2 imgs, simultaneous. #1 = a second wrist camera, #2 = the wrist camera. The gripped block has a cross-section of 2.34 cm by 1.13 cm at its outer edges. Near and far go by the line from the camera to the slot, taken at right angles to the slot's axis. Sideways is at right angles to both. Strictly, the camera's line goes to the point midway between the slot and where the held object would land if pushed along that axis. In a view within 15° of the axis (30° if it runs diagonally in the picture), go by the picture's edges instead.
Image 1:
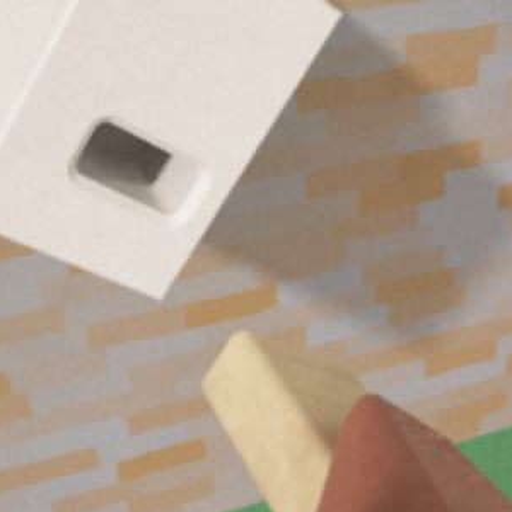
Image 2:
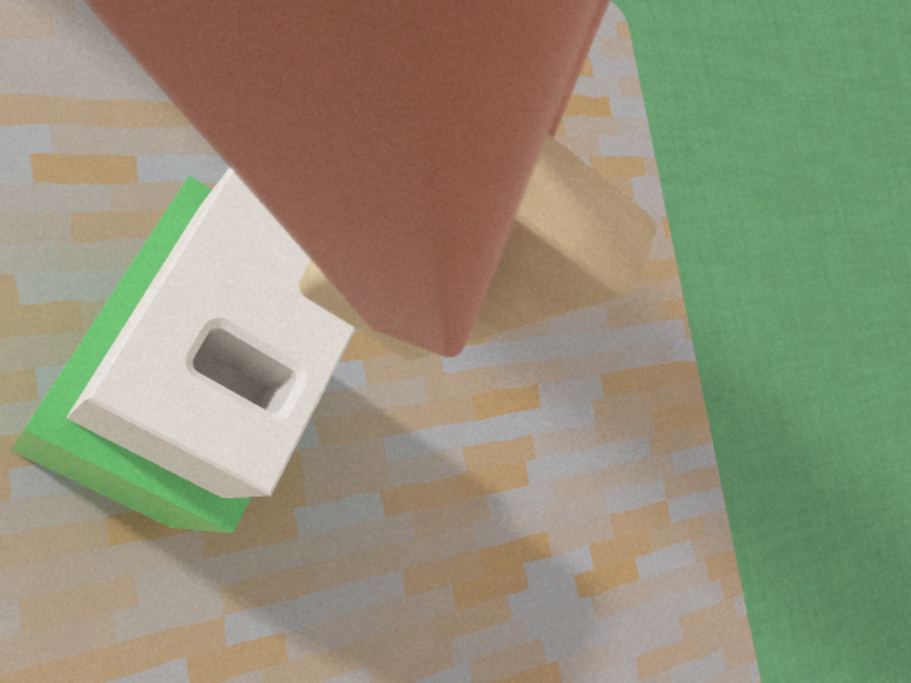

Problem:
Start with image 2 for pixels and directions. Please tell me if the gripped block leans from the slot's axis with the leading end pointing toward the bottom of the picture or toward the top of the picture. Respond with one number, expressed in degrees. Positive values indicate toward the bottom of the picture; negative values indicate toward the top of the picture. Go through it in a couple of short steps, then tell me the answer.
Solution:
Leading end at (370, 300)
50 mm back along its center line: (549, 214)
If it were straight, that would be at (545, 207)
The difference has a component of 7.5 px toward the bottom of the picture
At about 8.88 px/mm, that's 7.5 / 8.88 = 0.8 mm
Its rear end leans asin(0.8 / 50) = 1° that way, so its leading end points toward the top of the picture
So: -1
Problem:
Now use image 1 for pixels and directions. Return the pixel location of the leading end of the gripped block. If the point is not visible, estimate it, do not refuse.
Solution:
(280, 380)
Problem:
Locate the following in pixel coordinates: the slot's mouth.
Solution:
(142, 174)
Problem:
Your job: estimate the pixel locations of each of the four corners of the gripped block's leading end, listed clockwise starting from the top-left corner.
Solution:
(238, 328), (355, 374), (317, 427), (199, 387)
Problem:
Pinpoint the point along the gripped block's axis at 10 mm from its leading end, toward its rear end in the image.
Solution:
(308, 421)
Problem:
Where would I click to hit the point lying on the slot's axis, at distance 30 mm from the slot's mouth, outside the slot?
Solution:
(189, 244)
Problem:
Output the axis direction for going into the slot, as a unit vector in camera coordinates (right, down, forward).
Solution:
[-0.42, -0.57, 0.70]
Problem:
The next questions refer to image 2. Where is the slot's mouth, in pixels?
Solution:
(248, 369)
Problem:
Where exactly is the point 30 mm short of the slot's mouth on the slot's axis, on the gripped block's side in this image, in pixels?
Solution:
(288, 349)
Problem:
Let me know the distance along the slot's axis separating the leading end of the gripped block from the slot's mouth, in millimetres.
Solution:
74.4
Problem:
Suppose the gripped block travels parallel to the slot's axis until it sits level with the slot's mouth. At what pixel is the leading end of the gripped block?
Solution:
(245, 365)
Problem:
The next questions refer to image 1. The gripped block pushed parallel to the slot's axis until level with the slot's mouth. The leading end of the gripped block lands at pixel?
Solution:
(138, 170)
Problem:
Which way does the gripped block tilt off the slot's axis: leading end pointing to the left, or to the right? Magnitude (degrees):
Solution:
0°
